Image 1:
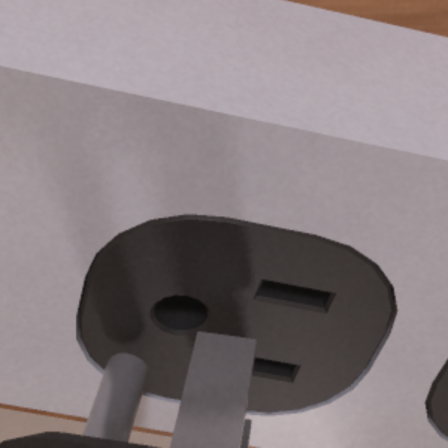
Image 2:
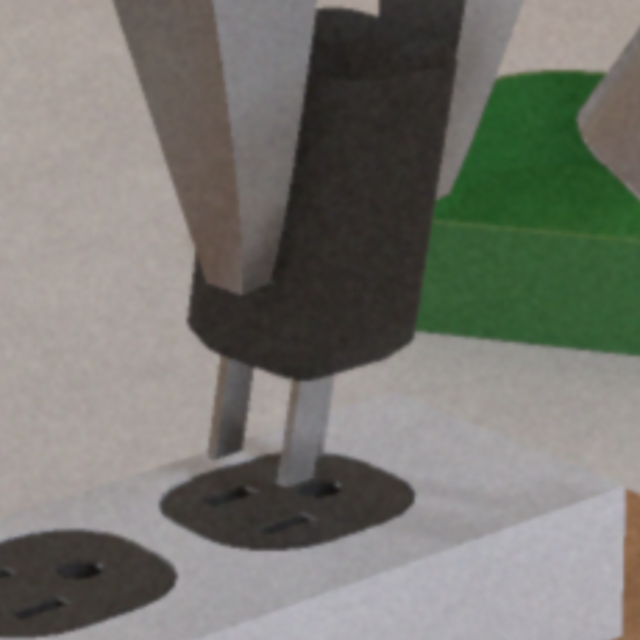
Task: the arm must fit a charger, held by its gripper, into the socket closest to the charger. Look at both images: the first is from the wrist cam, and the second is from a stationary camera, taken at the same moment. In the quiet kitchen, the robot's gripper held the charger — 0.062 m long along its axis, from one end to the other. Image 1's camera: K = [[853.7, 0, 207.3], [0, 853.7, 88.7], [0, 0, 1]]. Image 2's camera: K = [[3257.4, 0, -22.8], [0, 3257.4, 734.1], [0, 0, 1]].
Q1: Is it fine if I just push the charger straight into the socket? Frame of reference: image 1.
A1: No. Tilt the charger's rear end 7.6° right and 5.4° away from the camera, pivoting on its leading end. Roll it 13.1° clockwise, as seen from its rear end. Shift the charger 5.6 mm right and 5.5 mm towards the camera. Then guide it straight in.
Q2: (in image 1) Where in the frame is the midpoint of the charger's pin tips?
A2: [180, 372]
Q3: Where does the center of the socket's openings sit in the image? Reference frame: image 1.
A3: [232, 325]
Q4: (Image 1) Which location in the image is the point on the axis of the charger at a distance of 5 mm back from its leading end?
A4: [171, 409]
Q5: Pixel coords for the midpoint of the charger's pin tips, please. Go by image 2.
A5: [281, 462]
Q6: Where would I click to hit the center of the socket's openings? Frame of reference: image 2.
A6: [286, 499]
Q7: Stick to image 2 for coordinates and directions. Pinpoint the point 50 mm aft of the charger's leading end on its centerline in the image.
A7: [331, 117]
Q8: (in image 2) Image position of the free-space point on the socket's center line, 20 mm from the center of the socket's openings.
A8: [283, 365]
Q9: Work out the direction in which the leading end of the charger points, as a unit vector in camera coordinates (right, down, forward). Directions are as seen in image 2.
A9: [-0.09, 0.90, 0.43]
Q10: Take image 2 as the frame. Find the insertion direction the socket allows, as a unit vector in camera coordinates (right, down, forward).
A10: [0.07, 0.89, 0.45]
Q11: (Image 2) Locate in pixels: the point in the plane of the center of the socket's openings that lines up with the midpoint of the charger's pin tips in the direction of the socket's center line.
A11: [282, 478]
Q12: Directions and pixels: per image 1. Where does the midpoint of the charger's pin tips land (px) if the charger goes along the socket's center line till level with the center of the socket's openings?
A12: [181, 354]
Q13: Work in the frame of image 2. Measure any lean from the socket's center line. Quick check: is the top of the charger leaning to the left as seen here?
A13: No.
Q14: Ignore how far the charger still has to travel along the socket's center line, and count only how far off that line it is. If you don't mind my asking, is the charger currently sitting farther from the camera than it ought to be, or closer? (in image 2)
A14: farther
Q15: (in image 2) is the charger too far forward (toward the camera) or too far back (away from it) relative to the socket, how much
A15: too far back, 7.8 mm
